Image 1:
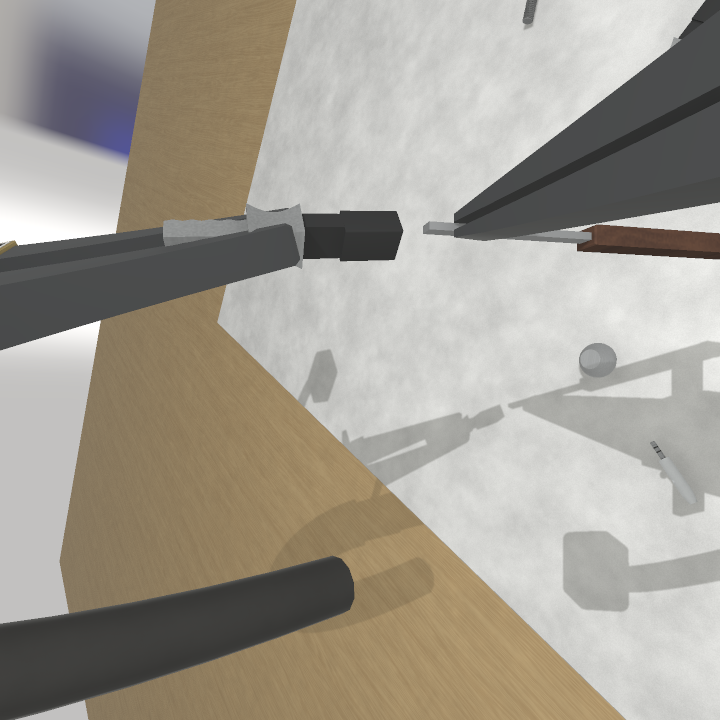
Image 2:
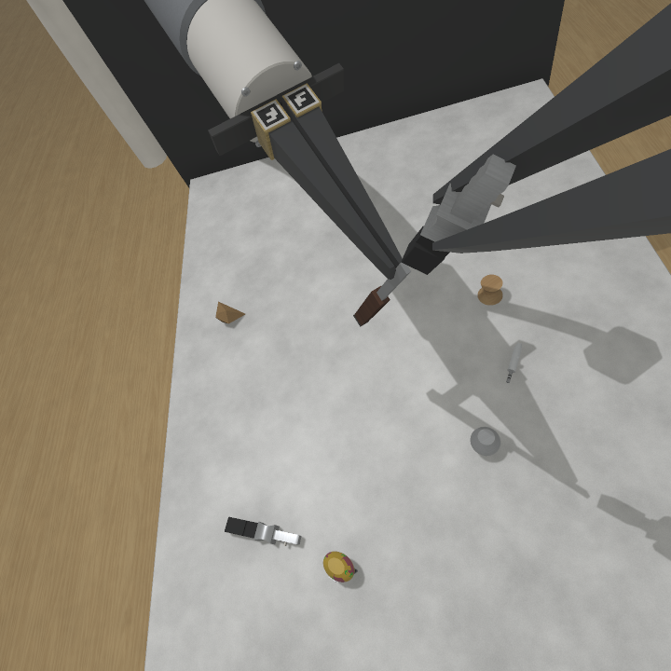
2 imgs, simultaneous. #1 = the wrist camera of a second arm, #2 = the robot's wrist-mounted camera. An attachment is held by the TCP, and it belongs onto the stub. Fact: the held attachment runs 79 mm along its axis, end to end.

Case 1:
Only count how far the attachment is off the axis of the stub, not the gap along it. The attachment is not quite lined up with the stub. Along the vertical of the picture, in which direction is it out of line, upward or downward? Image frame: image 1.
Downward
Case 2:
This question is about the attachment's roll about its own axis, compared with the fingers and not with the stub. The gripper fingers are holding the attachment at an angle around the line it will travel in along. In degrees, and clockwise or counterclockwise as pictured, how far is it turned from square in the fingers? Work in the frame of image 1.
24.4 degrees, clockwise
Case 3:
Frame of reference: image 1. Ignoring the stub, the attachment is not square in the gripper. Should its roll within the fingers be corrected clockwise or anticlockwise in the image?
Anticlockwise
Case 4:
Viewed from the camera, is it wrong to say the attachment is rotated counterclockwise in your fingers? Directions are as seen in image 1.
Yes
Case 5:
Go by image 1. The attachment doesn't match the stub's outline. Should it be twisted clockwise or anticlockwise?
clockwise
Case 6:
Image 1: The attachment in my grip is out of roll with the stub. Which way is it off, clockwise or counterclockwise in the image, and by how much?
Counterclockwise, by 33.5°.
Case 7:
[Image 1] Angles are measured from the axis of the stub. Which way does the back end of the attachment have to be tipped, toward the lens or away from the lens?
Away from the lens
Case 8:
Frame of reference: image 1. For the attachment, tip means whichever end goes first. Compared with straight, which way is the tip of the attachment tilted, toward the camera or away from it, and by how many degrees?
Away from the camera, 2.3°
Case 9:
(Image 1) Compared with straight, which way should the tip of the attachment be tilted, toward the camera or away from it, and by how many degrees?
Toward the camera, 2.3°
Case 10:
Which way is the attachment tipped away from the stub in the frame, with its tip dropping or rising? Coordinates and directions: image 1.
rising
